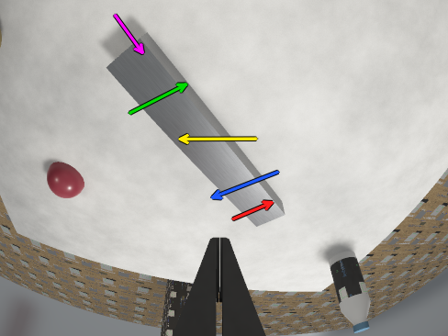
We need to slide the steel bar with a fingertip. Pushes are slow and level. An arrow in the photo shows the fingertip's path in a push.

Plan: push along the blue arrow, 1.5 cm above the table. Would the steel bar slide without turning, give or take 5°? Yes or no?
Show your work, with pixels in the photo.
The push goes from (277, 172) to (212, 197).
In the photo, it goes mostly left.
The center of mass is at (212, 149).
The push's line passes below the center of mass.
Pushing left, below the center of mass, turns it clockwise.
Answer: No
